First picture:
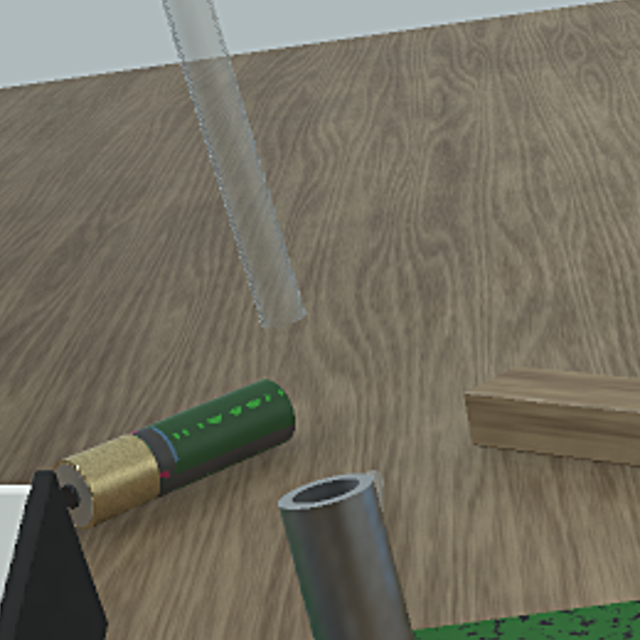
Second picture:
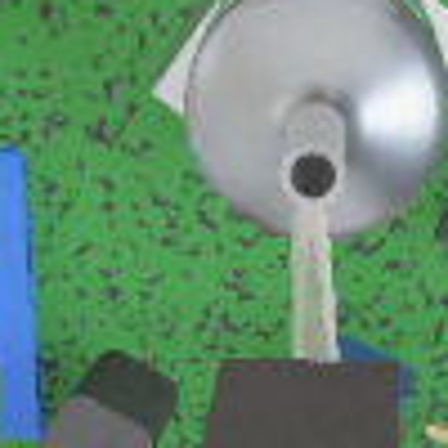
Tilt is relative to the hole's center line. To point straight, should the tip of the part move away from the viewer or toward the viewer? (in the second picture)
toward
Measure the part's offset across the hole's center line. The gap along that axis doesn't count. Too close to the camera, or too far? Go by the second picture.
Too far.
